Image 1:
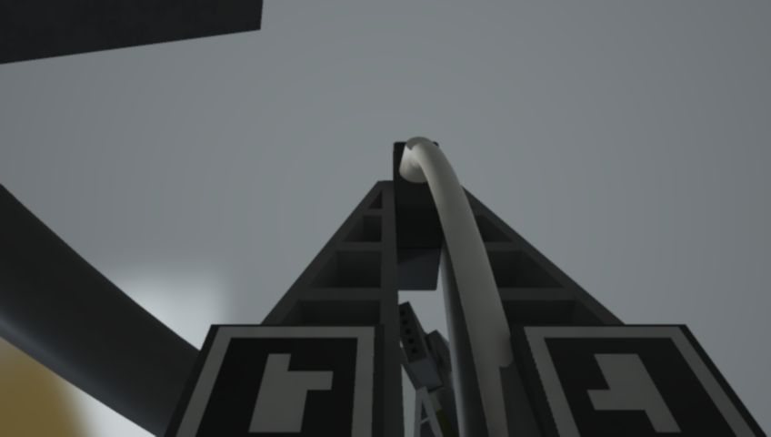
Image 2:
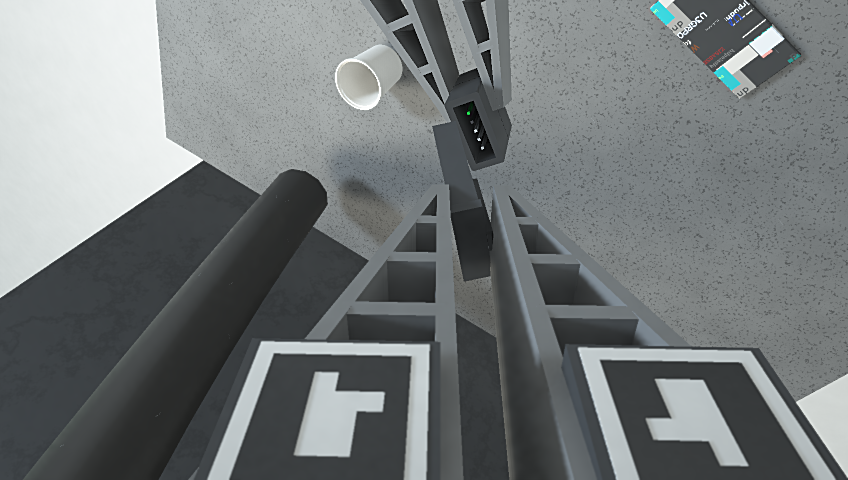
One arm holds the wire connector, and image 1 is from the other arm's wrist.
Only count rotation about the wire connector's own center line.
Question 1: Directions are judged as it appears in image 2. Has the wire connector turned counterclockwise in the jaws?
yes
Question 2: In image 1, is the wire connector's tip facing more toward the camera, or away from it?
toward
